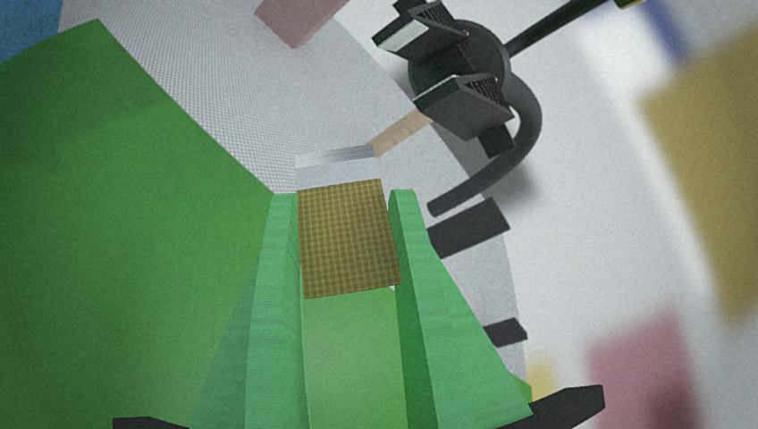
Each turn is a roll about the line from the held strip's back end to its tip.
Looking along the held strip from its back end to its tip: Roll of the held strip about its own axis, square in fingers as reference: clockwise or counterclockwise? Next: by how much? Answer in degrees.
Counterclockwise, 4°
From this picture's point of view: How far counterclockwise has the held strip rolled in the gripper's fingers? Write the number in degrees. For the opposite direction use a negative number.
4
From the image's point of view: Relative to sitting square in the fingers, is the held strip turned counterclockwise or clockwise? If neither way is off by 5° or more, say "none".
none
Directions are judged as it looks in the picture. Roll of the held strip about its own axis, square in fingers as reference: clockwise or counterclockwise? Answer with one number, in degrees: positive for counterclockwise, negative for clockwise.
4
